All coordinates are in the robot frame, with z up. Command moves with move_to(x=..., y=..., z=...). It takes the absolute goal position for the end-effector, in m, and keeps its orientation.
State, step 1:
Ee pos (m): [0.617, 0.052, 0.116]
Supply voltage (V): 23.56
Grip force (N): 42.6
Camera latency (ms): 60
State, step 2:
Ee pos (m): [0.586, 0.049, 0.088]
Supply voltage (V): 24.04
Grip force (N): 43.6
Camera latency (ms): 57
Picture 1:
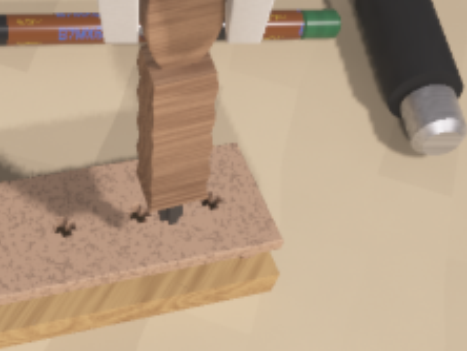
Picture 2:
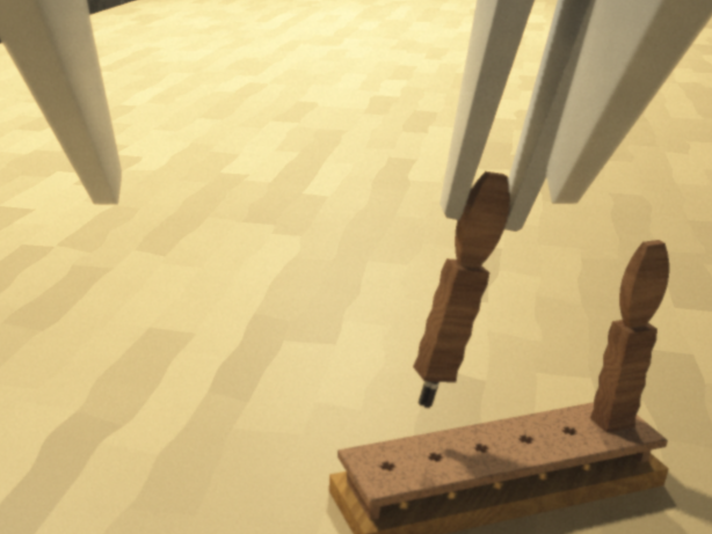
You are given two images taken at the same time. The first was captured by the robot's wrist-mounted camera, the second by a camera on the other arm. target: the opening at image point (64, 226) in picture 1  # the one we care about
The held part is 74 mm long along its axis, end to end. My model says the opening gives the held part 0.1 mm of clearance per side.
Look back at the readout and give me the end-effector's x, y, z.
[0.586, 0.049, 0.088]

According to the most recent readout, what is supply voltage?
24.04 V

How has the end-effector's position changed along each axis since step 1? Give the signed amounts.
[-0.031, -0.003, -0.028]
